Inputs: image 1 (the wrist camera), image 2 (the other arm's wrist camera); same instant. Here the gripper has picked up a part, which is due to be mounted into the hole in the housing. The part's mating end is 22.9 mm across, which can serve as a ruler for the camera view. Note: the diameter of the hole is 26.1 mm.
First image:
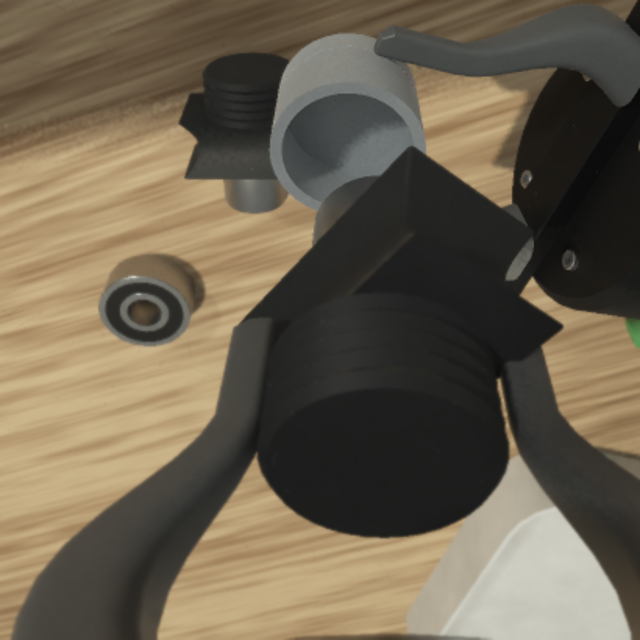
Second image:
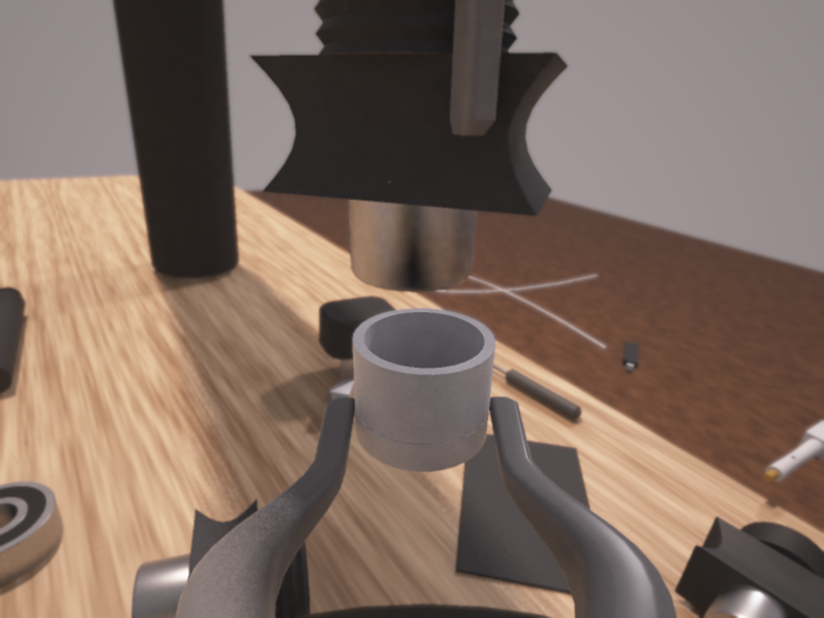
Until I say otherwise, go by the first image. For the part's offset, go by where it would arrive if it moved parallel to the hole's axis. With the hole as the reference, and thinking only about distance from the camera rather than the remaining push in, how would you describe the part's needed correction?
Closer to the camera

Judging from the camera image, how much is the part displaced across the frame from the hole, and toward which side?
5.2 mm toward the right

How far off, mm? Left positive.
-5.2 mm

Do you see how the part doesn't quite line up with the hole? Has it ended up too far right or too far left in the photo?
It's ended up too far right.
